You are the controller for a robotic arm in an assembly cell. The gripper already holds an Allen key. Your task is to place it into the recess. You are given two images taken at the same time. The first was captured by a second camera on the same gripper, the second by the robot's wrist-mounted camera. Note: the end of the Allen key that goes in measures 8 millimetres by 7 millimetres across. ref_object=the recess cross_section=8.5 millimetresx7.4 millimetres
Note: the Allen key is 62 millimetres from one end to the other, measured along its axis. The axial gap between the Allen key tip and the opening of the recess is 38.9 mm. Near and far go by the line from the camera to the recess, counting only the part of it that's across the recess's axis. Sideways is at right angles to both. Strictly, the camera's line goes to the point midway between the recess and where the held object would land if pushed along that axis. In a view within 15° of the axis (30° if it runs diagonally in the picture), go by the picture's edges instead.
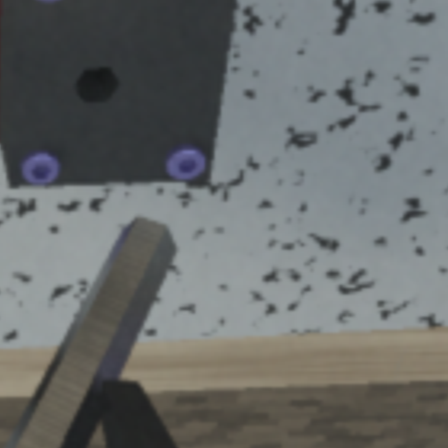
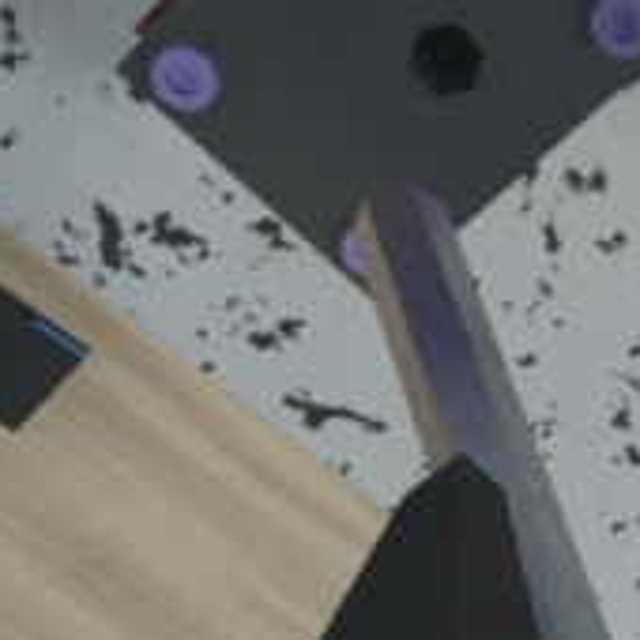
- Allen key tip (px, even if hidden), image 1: (150, 237)
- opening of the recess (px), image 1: (96, 85)
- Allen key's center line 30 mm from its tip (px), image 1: (75, 387)
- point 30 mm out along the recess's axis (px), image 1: (140, 202)
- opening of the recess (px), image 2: (446, 60)
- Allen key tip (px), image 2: (396, 215)
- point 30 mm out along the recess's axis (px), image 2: (414, 157)
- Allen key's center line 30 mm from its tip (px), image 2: (505, 519)
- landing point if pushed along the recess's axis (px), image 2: (442, 76)
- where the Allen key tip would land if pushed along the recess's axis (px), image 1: (92, 78)
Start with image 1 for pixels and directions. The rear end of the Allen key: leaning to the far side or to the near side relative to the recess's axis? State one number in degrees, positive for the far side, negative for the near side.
-14
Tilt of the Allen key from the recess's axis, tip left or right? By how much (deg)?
right, 29°
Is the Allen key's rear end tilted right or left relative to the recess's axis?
left
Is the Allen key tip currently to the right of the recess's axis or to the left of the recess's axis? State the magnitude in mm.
0 mm
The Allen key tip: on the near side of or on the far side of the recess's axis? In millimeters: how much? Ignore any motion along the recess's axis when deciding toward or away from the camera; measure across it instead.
near side, 2 mm
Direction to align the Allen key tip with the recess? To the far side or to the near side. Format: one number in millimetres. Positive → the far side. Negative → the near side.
+2
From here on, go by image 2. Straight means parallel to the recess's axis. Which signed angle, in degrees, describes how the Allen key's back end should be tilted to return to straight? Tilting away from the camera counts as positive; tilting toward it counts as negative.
-17°
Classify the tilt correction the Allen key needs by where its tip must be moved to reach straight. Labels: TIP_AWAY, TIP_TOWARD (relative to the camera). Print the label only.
TIP_AWAY
